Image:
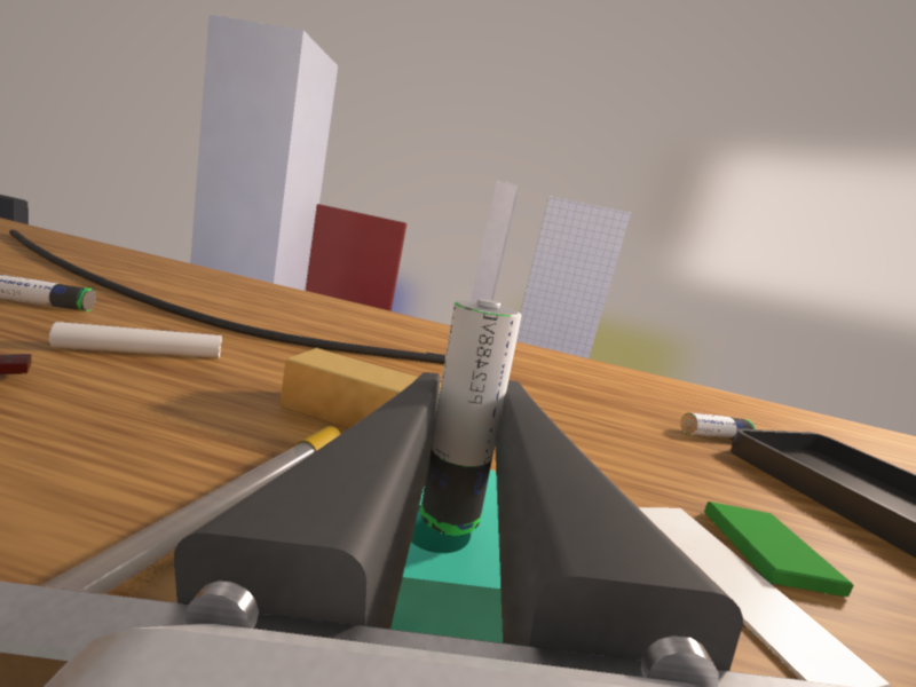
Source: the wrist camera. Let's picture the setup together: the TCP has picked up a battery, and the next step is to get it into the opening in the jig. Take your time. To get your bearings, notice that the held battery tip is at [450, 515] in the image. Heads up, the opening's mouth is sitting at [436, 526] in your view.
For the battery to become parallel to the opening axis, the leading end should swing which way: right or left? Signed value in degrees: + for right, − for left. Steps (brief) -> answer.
Leading end at [450, 515]
50 mm back along its center line: [488, 307]
If it were straight, that would be at [498, 309]
The difference has a component of 10.8 px left
At about 4.77 px/mm, that's 10.8 / 4.77 = 2.3 mm
Its top leans asin(2.3 / 50) = 3° that way, so its leading end points right
Answer: -3
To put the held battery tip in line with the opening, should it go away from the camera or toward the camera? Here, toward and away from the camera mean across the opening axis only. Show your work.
Leading end at [450, 515], opening at [436, 526]
Gap along the axis ≈ 3.4 mm
Pushed straight in, it lands at [447, 527]
Its miss has a component of 1.9 px away from the camera
Scale that way ≈ 2.78 px/mm
Offset = 1.9 / 2.78 = 0.7 mm
Answer: Toward
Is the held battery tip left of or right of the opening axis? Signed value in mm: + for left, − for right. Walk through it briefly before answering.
Leading end at [450, 515], opening at [436, 526]
Gap along the axis ≈ 3.4 mm
Pushed straight in, it lands at [447, 527]
Its miss has a component of 10.8 px right
Scale that way ≈ 4.25 px/mm
Offset = 10.8 / 4.25 = 2.5 mm
Answer: -2.5
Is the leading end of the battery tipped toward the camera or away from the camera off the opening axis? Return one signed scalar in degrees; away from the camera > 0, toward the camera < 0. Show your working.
Leading end at [450, 515]
50 mm back along its center line: [488, 307]
If it were straight, that would be at [498, 309]
The difference has a component of 0.0 px away from the camera
At about 0.62 px/mm, that's 0.0 / 0.62 = 0.0 mm
Its top leans asin(0.0 / 50) = 0° that way
Answer: 0
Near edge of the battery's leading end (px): [445, 535]
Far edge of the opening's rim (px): [441, 505]
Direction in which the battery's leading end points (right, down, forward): [-0.16, 0.97, 0.20]
